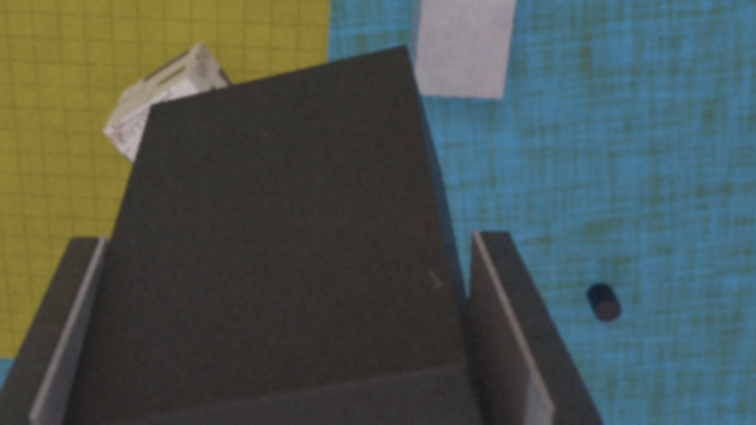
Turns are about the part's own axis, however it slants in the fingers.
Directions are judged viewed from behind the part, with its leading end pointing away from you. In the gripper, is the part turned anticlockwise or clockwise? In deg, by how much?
anticlockwise, 16 deg
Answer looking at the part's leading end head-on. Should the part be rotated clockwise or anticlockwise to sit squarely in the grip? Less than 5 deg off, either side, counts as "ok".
anticlockwise
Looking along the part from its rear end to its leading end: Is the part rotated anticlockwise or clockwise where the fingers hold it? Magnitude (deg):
anticlockwise, 16 deg
